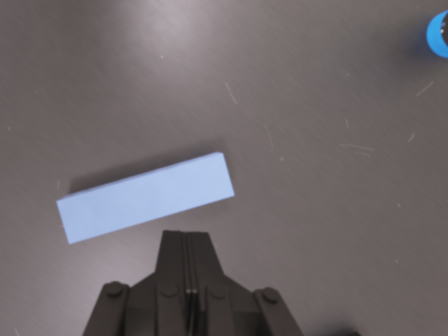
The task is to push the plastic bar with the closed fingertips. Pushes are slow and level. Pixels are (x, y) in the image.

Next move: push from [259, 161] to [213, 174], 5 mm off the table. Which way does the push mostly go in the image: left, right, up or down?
left

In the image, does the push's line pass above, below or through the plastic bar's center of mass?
Through it

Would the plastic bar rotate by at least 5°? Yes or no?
No
